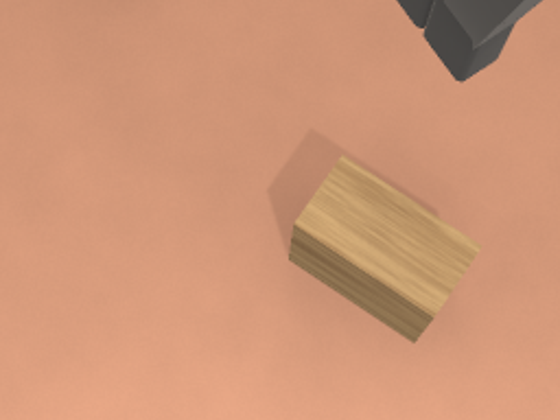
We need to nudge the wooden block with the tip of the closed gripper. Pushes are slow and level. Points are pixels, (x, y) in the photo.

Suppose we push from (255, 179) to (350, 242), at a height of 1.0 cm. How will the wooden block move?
It slides along with almost no turn.
